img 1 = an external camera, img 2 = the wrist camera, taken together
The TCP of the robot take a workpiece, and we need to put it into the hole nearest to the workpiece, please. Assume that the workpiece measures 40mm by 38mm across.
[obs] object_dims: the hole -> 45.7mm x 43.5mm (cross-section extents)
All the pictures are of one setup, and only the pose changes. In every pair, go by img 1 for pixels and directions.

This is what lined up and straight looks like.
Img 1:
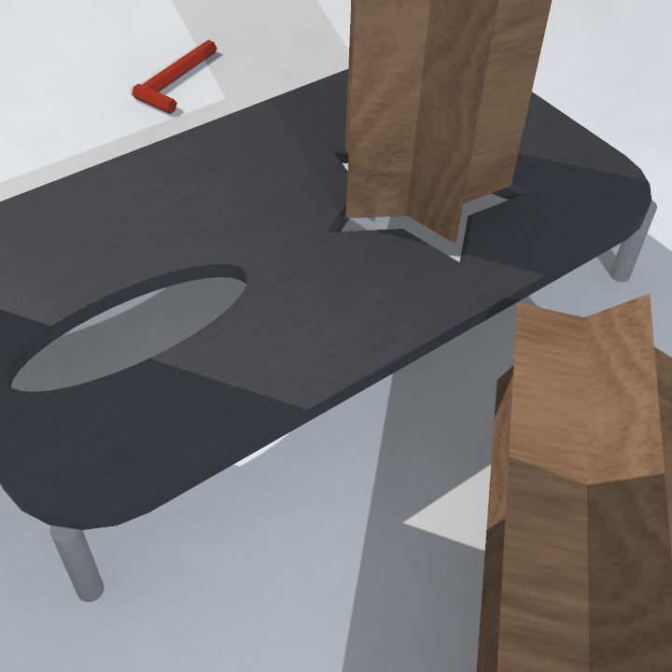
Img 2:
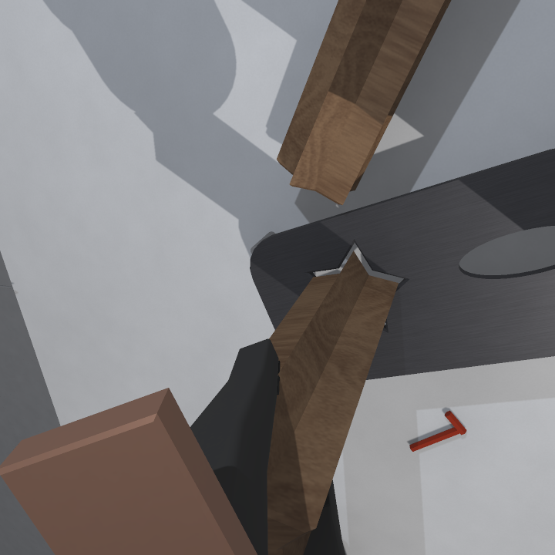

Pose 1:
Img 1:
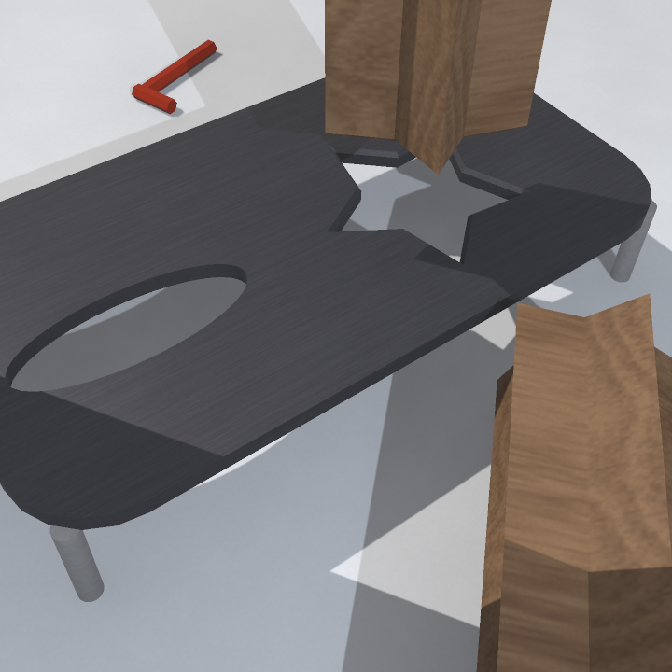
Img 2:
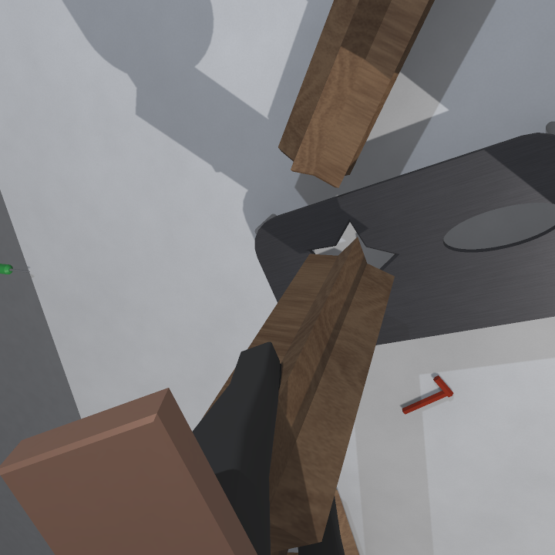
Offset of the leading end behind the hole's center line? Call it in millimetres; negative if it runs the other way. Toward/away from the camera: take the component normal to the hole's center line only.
-9

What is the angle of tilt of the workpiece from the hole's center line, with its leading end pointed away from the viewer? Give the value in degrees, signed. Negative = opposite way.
-1

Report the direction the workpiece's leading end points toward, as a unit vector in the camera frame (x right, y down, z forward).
[-0.01, 0.68, 0.73]

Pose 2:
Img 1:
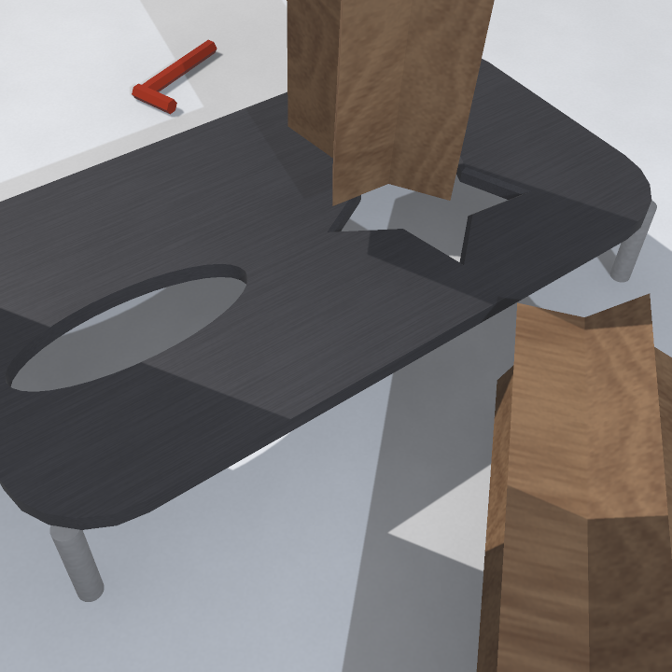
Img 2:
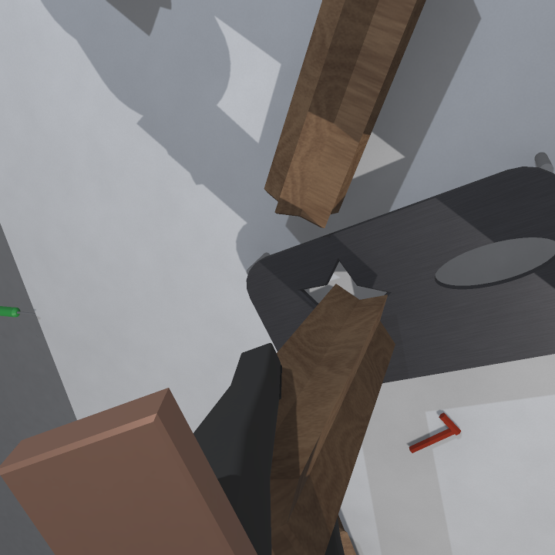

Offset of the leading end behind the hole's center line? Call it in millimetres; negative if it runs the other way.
-2

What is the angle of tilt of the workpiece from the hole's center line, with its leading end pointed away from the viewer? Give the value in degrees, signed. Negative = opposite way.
+8

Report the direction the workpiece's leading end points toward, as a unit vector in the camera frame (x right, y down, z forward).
[-0.04, 0.54, 0.84]

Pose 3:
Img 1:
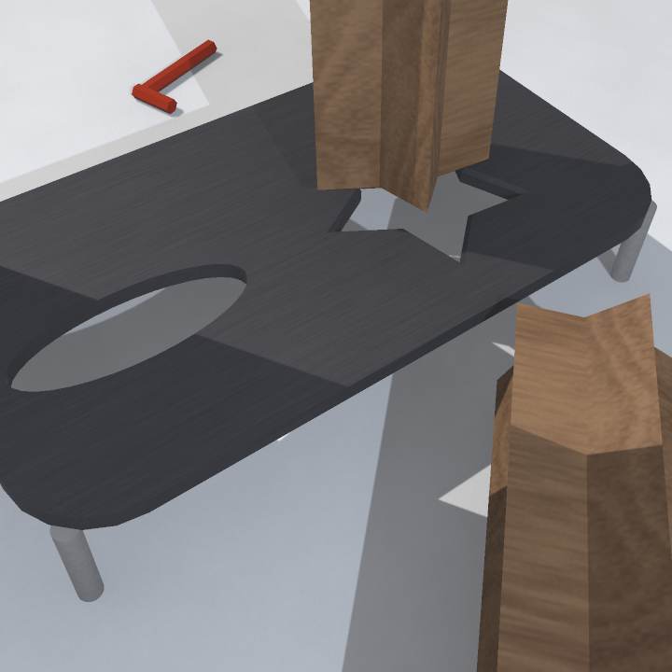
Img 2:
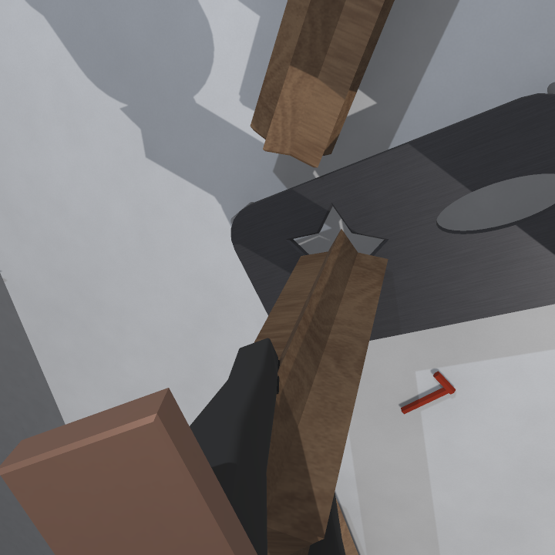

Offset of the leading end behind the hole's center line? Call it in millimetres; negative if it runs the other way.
+2

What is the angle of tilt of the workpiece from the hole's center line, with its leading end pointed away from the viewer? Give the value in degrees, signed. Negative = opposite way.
-3

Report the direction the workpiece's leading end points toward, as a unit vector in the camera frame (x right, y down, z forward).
[0.01, 0.70, 0.71]

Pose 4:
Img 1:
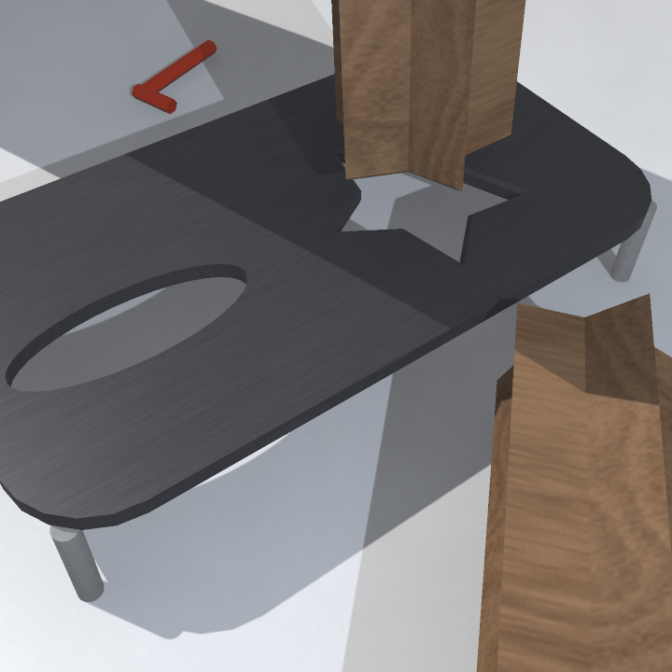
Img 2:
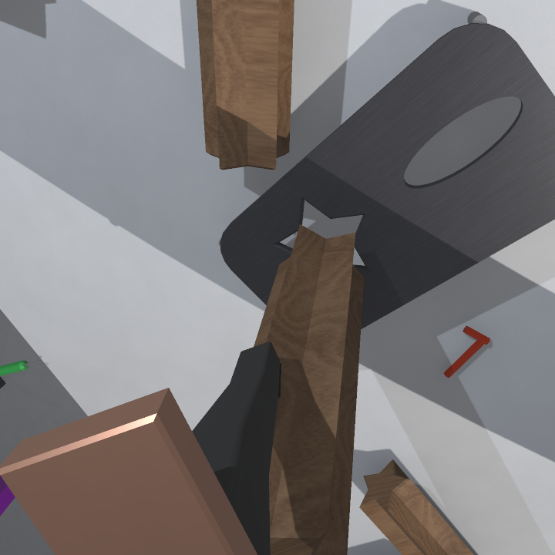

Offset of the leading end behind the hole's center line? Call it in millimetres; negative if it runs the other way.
+2

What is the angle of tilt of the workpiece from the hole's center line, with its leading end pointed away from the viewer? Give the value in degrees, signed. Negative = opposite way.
-4

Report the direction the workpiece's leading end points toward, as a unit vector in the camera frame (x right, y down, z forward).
[0.03, 0.72, 0.69]

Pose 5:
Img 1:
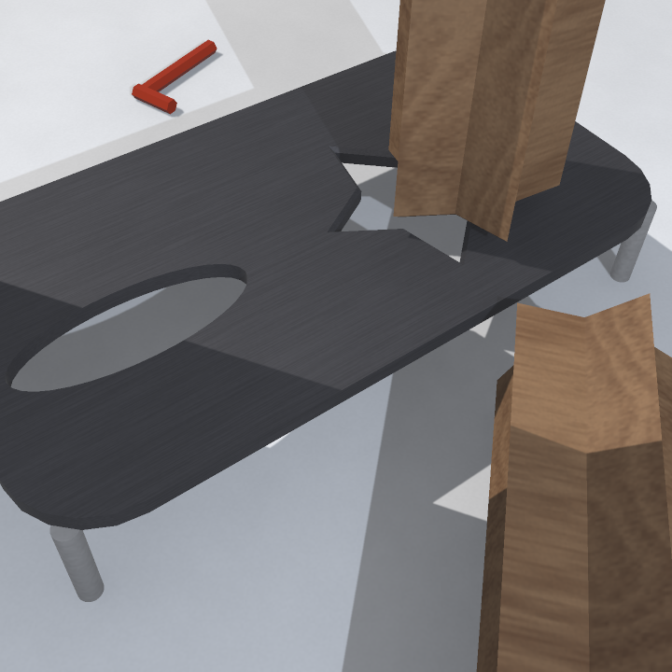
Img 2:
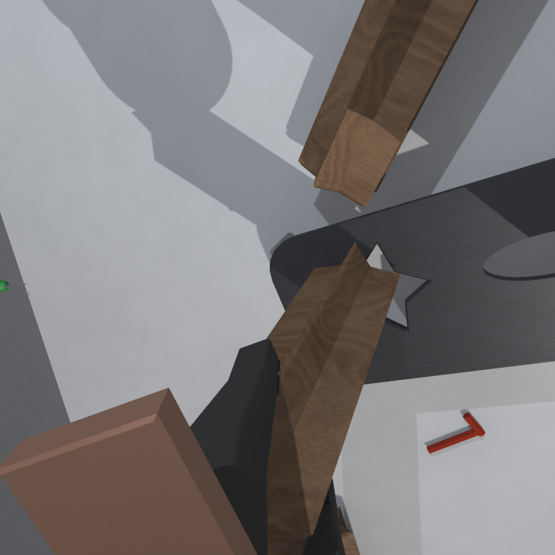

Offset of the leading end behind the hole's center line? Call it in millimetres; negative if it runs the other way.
-1

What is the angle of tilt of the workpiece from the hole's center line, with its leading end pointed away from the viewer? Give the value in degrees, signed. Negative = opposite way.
-3

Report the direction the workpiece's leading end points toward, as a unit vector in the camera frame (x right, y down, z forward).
[-0.03, 0.70, 0.72]
